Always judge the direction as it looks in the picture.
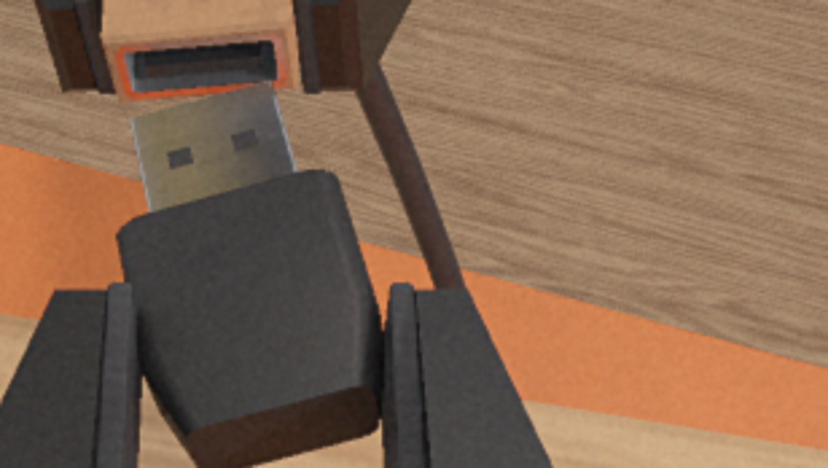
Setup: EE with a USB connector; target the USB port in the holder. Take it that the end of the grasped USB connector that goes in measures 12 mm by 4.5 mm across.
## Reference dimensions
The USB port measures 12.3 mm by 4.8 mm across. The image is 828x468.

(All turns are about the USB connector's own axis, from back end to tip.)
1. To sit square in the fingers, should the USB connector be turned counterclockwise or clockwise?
Clockwise
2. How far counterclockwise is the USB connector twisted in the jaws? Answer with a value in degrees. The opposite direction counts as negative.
10
